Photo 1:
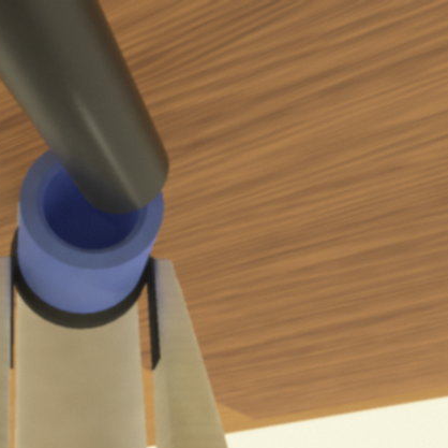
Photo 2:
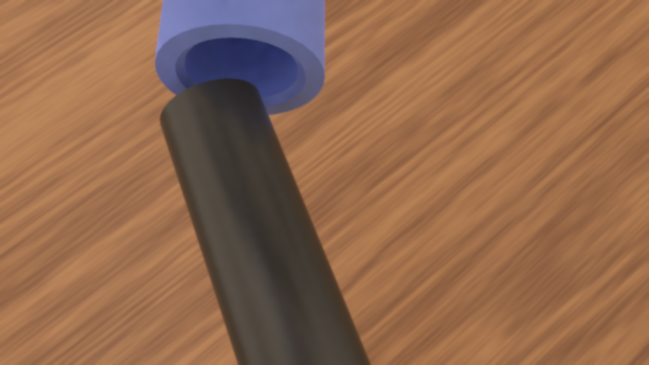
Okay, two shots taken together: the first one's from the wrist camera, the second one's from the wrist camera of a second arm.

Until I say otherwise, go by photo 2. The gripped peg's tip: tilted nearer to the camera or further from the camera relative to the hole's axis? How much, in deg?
further, 5°
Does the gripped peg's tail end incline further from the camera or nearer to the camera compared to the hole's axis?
nearer
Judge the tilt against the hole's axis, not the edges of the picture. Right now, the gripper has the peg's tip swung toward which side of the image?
Left
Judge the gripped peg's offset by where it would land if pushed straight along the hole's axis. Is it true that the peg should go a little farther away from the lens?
No
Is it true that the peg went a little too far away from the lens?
Yes
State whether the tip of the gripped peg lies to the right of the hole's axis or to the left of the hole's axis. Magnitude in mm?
left, 4.0 mm
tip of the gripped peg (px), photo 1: (123, 170)
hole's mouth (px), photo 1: (92, 201)
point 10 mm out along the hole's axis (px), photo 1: (98, 173)
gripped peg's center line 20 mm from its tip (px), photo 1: (88, 109)
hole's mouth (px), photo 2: (241, 76)
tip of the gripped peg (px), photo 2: (211, 111)
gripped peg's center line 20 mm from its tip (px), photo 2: (255, 230)
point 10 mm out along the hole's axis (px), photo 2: (237, 139)
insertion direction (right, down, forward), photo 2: [0.00, -0.93, 0.36]
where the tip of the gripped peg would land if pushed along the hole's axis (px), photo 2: (213, 91)
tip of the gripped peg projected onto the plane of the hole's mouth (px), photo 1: (120, 180)
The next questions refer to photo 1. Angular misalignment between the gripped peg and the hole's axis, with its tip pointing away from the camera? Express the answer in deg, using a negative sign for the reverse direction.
+6
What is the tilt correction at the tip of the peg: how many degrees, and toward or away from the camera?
6° toward the camera
